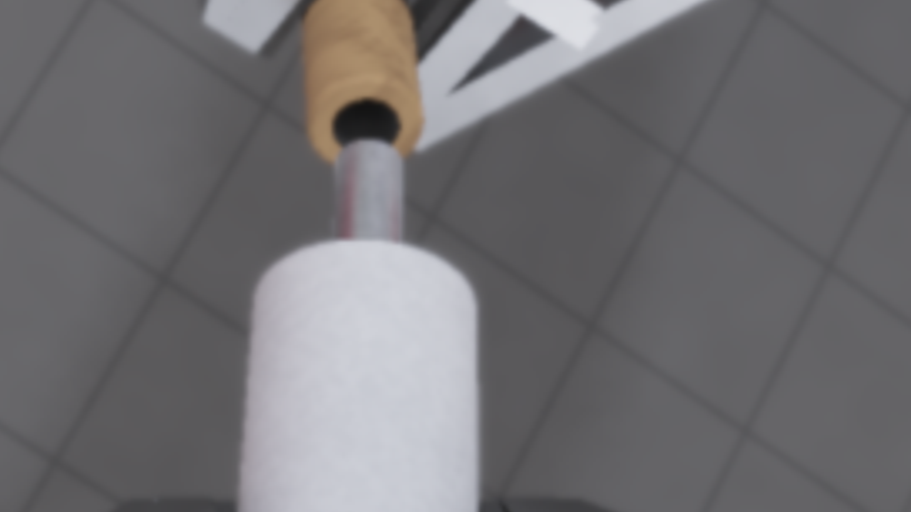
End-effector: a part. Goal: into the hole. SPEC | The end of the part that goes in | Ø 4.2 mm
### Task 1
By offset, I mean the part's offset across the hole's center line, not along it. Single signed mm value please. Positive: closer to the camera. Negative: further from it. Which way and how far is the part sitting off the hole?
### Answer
2
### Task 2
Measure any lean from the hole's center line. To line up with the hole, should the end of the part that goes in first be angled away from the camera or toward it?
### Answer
away
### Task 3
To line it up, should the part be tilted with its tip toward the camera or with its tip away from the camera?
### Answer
Tilt it 14° with its tip away from the camera.
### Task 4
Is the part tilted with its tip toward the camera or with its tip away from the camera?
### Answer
It's tilted 14° with its tip toward the camera.
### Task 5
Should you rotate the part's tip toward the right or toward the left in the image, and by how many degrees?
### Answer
Toward the left, 5°
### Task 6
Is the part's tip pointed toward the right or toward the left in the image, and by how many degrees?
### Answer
Toward the right, 5°
